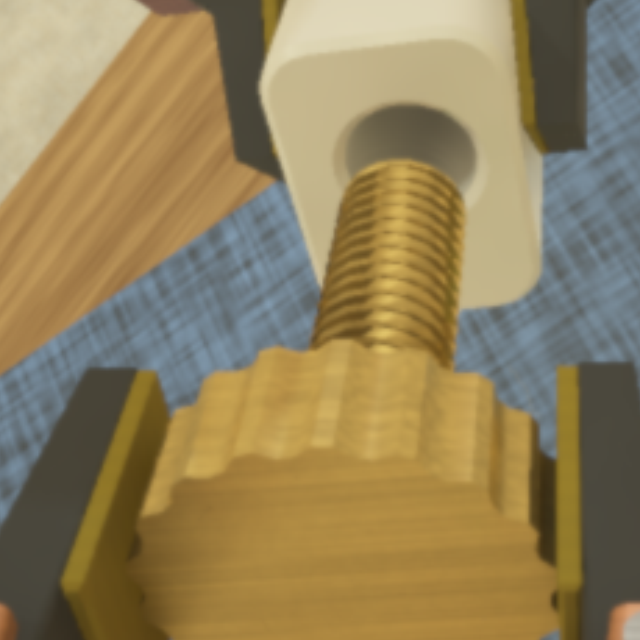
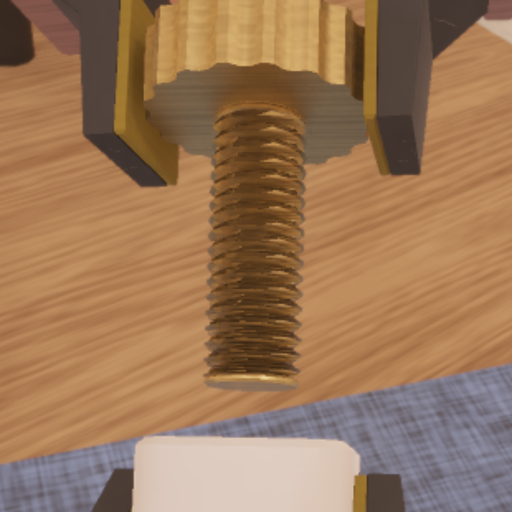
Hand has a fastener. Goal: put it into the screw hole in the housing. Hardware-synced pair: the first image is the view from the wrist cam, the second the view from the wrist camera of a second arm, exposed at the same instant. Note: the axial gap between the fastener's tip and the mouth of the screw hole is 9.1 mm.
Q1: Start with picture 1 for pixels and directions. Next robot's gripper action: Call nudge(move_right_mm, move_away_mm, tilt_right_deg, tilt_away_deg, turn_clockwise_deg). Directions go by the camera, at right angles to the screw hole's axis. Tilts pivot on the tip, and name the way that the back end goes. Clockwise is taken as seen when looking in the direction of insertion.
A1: nudge(0.0, 0.0, 0, 0, 0)
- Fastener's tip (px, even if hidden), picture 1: (403, 209)
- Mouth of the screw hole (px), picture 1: (410, 166)
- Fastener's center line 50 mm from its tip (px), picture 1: (354, 534)
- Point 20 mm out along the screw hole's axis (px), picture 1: (395, 265)
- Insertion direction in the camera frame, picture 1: [0.05, -0.61, 0.79]
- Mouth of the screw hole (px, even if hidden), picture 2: (250, 443)
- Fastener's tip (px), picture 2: (251, 386)
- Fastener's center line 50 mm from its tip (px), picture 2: (261, 91)
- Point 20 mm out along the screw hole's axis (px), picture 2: (253, 320)
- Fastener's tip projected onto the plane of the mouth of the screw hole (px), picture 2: (250, 443)
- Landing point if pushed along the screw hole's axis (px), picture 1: (410, 166)
